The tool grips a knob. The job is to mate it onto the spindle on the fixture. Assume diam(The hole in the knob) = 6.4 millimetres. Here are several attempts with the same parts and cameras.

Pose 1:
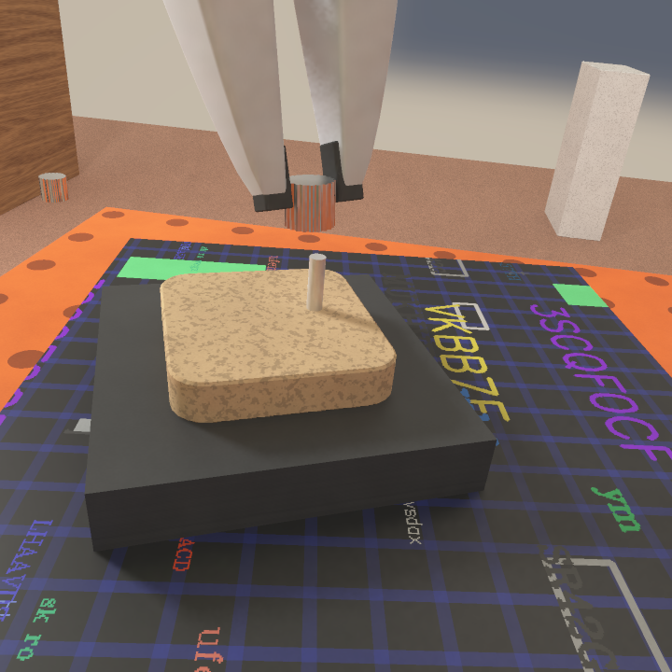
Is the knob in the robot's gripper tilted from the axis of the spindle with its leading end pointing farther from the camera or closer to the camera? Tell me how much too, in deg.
closer, 3 degrees
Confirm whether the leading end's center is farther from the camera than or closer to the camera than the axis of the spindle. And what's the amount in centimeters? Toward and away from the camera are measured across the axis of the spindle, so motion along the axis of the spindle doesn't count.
closer, 0.25 cm
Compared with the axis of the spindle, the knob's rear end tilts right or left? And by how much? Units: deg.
left, 3 degrees

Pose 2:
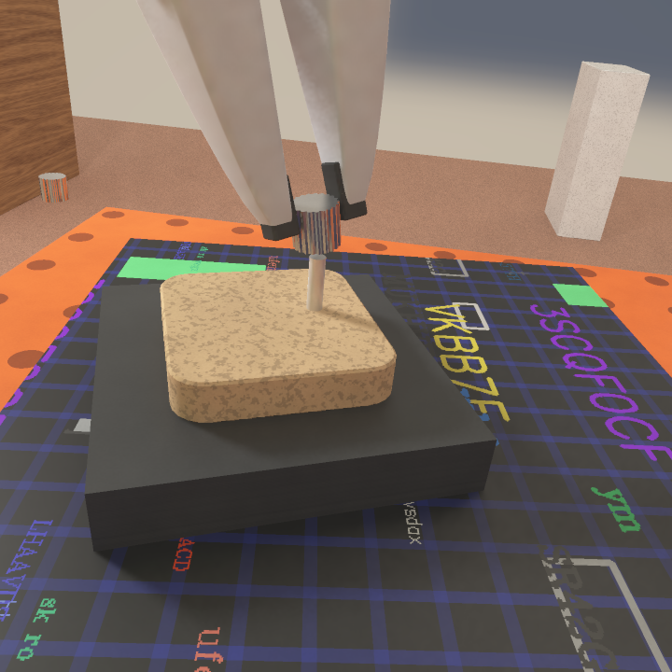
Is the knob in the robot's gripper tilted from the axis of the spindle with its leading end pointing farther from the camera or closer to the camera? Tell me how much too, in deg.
farther, 5 degrees
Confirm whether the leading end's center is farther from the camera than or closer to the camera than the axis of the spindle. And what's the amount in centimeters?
farther, 0.12 cm
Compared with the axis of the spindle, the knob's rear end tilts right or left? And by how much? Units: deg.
left, 7 degrees

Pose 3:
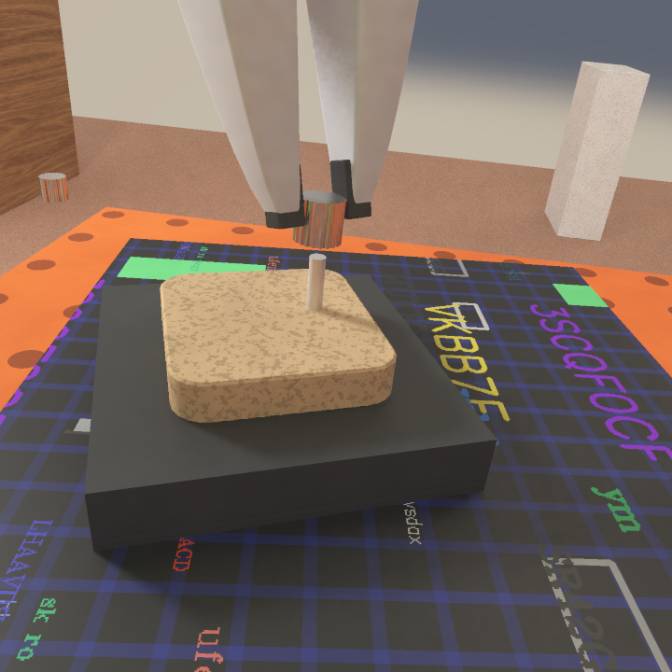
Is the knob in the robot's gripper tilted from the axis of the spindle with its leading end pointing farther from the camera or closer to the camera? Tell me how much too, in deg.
closer, 3 degrees
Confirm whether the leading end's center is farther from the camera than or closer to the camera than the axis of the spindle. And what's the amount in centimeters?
closer, 0.22 cm
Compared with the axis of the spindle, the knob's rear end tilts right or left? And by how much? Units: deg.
right, 2 degrees

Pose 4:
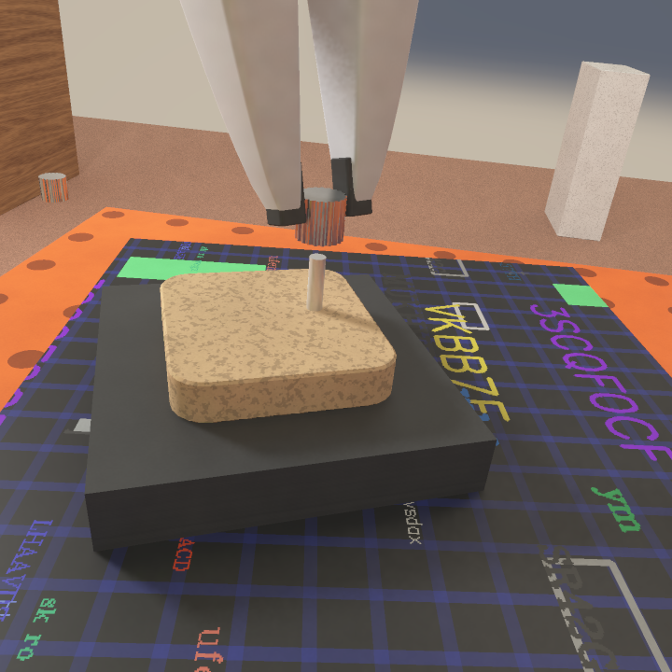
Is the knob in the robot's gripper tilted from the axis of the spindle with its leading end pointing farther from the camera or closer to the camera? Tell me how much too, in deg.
0 degrees
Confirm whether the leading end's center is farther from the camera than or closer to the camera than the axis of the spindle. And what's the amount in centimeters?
0.00 cm
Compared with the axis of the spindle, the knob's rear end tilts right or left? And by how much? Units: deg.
0 degrees

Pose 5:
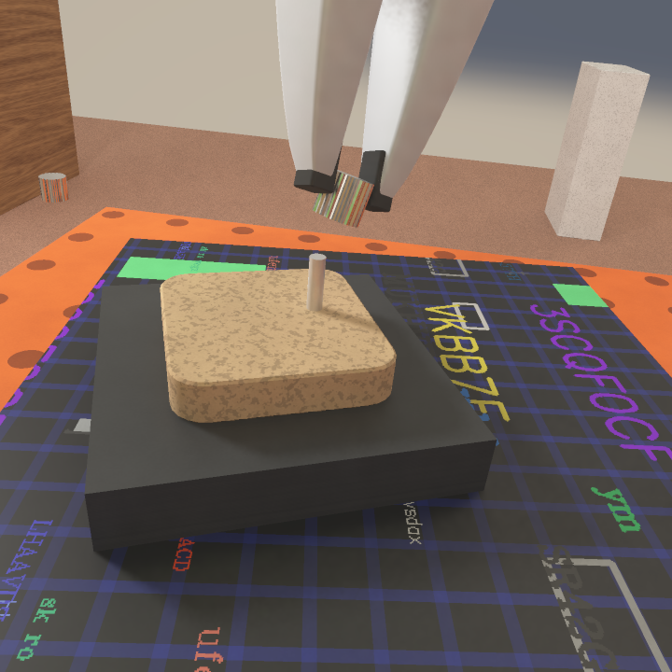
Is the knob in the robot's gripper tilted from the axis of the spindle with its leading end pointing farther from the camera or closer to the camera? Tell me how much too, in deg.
closer, 12 degrees
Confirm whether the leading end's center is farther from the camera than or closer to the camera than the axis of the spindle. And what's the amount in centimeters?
farther, 0.36 cm
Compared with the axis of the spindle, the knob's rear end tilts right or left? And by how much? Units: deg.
right, 16 degrees

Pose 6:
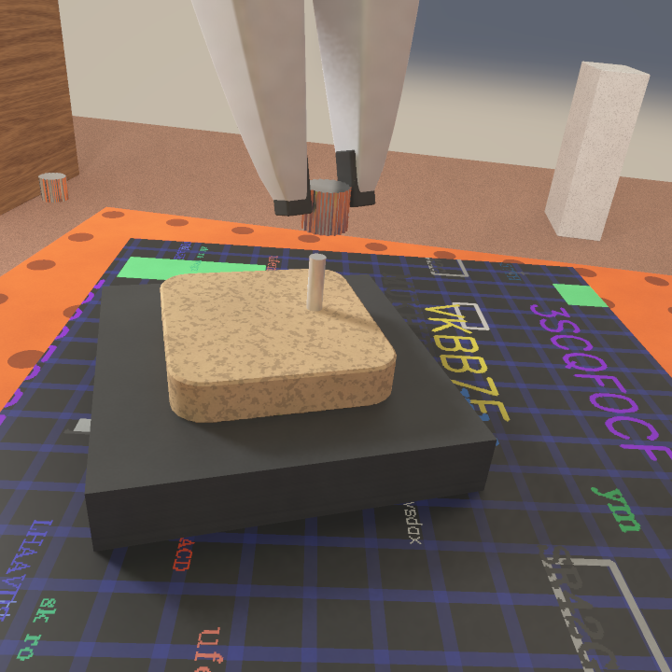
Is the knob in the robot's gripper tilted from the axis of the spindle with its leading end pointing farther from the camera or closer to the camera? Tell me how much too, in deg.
0 degrees
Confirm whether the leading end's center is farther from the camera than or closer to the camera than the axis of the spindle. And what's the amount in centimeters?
farther, 0.99 cm
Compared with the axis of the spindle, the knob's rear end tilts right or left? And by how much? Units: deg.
0 degrees
